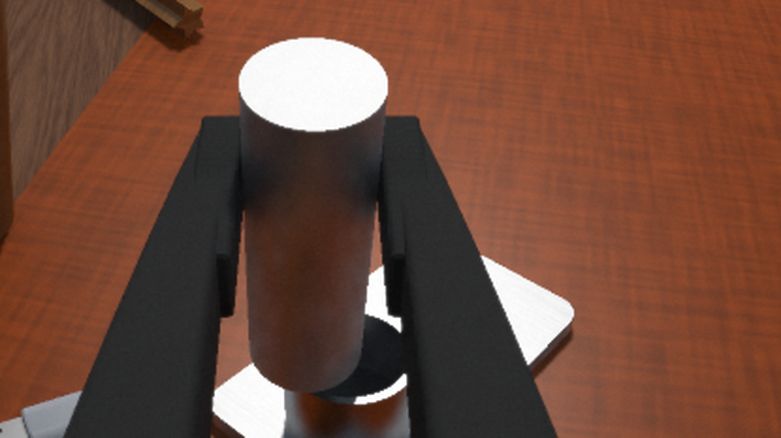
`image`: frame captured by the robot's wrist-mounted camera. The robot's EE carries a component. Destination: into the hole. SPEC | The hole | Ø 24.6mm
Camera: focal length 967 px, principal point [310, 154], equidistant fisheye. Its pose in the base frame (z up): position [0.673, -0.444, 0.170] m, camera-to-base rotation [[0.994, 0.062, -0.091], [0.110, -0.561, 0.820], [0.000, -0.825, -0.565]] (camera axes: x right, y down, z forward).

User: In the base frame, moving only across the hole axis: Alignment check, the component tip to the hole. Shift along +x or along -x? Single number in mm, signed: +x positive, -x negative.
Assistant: 9.1
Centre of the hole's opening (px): [350, 353]
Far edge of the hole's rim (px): [350, 312]
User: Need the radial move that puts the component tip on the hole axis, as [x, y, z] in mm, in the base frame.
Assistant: [9.1, 2.2, 0.0]
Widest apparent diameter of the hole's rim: 119 px
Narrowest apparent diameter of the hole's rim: 85 px
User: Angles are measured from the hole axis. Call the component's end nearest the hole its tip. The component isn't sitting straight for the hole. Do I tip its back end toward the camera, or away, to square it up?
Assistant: Away
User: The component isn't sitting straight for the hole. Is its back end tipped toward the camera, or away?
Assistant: Toward
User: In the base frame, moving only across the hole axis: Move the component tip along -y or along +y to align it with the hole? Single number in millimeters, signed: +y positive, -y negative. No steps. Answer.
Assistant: 2.2
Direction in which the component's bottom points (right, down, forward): [-0.02, 0.74, 0.68]
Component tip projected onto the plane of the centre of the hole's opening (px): [305, 357]
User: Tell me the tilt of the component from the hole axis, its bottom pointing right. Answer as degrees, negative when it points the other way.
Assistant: -1.5
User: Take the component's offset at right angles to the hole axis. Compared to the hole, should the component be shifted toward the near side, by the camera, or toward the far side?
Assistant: Toward the far side, 1.4 mm.
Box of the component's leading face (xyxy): [249, 302, 361, 392]
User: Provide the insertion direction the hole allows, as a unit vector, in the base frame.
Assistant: [0.00, 0.00, -1.00]
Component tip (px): [305, 346]
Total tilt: 8.3°
